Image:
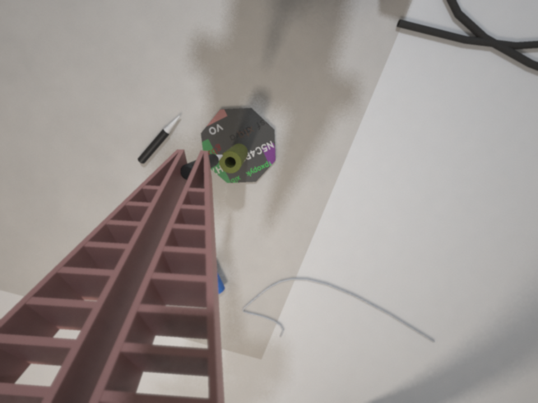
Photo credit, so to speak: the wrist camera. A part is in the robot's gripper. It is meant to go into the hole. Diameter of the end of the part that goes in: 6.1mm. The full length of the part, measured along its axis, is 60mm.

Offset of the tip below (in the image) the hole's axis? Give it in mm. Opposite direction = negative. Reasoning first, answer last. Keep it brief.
Tip at [221, 155], hole at [230, 162]
Gap along the axis ≈ 19.5 mm
Pushed straight in, it lands at [226, 152]
Its miss has a component of 10.3 px toward the top of the picture
Scale that way ≈ 1.34 px/mm
Offset = 10.3 / 1.34 = 7.7 mm
=> -7.7
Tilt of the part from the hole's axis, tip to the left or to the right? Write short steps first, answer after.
Tip at [221, 155]
50 mm back along its center line: [195, 168]
If it were straight, that would be at [203, 169]
The difference has a component of 8.8 px to the left
At about 2.01 px/mm, that's 8.8 / 2.01 = 4.4 mm
Its back end leans asin(4.4 / 50) = 5° that way, so its tip points to the right
=> Right
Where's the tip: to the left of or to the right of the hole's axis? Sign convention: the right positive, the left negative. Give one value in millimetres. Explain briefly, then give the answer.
Tip at [221, 155], hole at [230, 162]
Gap along the axis ≈ 19.5 mm
Pushed straight in, it lands at [226, 152]
Its miss has a component of 3.4 px to the left
Scale that way ≈ 1.33 px/mm
Offset = 3.4 / 1.33 = 2.6 mm
=> -2.6
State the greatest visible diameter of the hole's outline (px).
11 px
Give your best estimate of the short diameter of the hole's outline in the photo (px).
11 px
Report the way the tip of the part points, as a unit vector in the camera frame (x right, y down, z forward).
[0.10, -0.29, 0.95]
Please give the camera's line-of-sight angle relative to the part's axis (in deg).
17°
